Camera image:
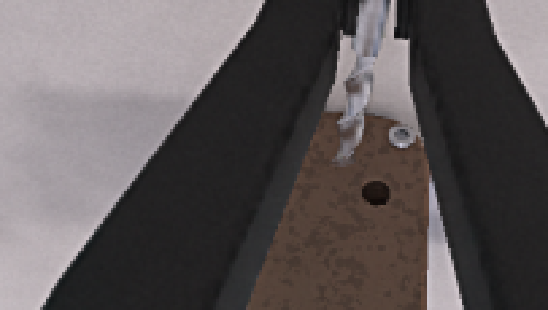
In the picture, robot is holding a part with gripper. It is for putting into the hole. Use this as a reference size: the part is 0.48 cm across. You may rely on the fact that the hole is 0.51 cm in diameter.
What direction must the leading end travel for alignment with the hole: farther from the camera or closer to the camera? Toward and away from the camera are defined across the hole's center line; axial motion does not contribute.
closer

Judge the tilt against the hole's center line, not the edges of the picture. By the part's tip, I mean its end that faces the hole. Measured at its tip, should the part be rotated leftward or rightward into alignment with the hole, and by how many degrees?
Rightward, 4°

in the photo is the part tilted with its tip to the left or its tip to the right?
left

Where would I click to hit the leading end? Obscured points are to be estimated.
(342, 161)

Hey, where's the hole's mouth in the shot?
(376, 192)

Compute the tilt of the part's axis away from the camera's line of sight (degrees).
34°

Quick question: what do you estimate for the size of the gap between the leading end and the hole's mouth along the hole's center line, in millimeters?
2 mm

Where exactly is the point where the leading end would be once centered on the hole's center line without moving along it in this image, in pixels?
(377, 185)

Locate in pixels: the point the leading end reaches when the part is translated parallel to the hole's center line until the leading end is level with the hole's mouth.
(342, 168)
